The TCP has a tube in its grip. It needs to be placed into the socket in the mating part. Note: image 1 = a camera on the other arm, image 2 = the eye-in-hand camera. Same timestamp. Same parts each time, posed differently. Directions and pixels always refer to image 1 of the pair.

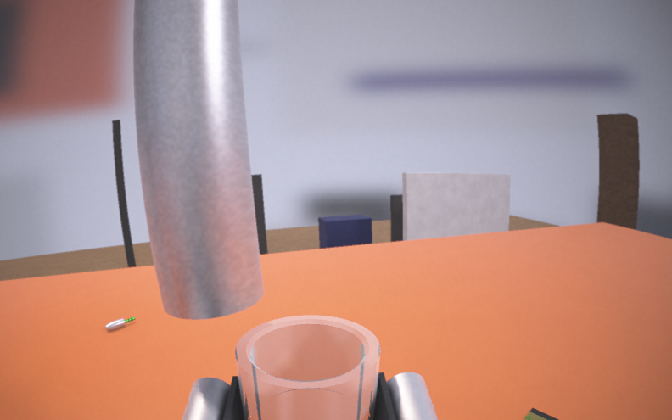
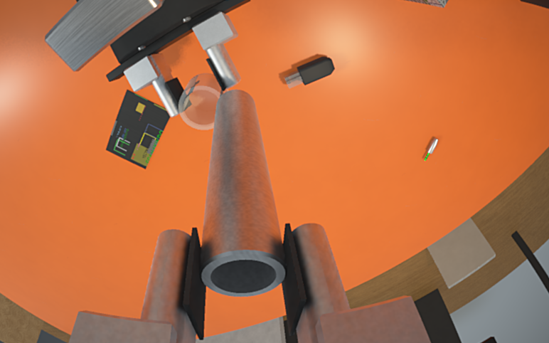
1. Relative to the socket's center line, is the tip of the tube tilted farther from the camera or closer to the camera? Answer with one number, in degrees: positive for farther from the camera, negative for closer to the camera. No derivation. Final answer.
0.4
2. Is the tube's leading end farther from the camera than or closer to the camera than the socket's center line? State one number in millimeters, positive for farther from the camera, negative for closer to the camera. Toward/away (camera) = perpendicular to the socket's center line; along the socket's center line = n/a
8.9
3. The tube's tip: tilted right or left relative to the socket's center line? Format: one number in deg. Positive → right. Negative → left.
2.9

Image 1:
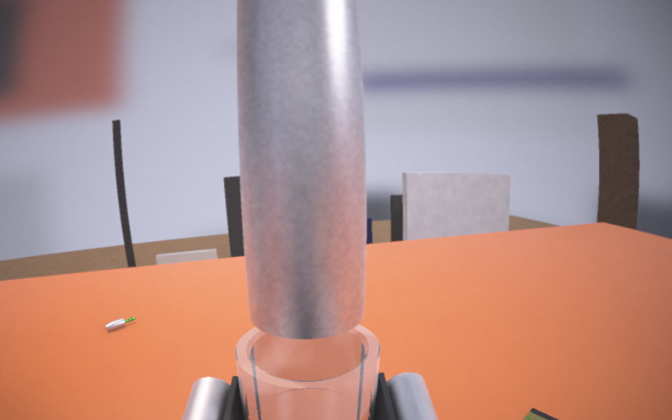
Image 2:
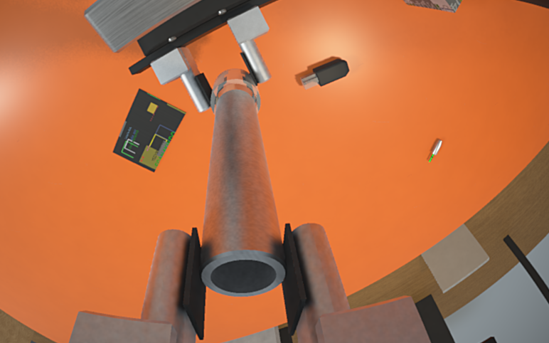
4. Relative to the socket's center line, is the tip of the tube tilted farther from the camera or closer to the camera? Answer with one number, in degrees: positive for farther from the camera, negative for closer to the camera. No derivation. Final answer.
0.0
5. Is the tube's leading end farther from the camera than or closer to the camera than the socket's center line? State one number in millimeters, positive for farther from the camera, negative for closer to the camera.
0.0
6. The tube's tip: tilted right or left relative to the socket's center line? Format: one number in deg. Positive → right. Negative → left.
0.0

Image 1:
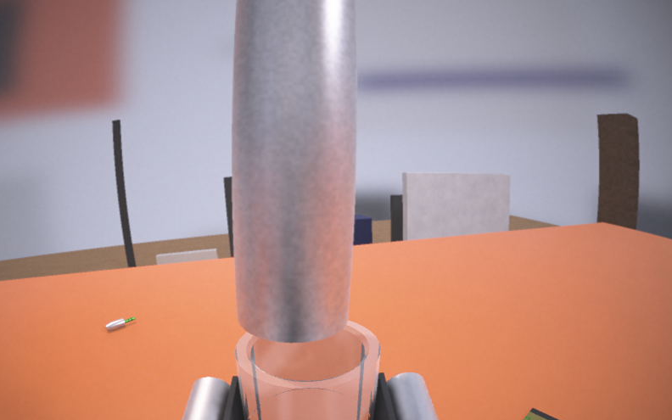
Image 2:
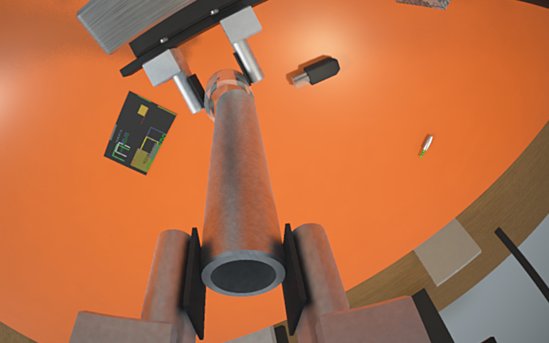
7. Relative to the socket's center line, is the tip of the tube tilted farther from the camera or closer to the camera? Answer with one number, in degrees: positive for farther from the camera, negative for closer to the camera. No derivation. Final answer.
1.3
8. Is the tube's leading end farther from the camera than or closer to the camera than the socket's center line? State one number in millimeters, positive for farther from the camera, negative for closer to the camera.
1.7
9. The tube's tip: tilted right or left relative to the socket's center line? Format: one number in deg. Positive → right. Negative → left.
-2.5

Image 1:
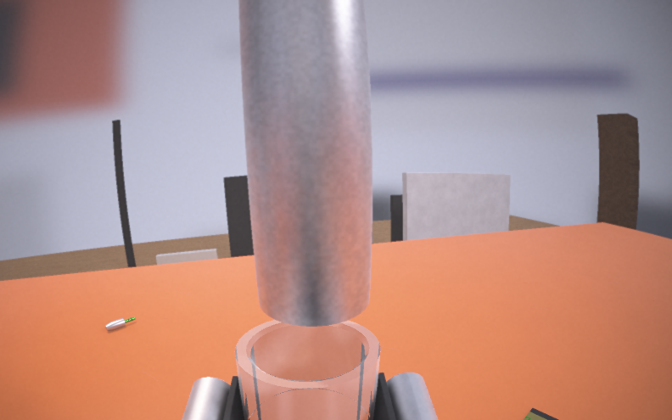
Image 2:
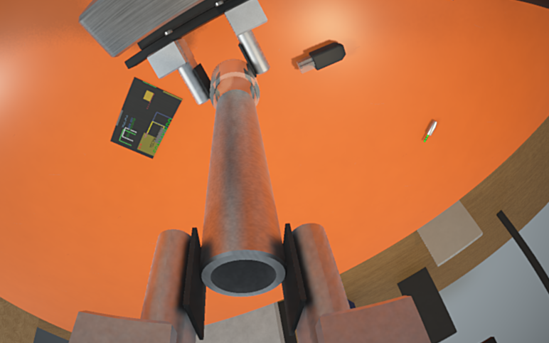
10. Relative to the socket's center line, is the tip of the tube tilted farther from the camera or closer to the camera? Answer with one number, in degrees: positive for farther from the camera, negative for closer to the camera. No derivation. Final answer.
5.7
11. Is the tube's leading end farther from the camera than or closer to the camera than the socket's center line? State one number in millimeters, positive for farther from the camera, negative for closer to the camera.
3.0
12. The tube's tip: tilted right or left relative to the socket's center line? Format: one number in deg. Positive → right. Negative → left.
0.6
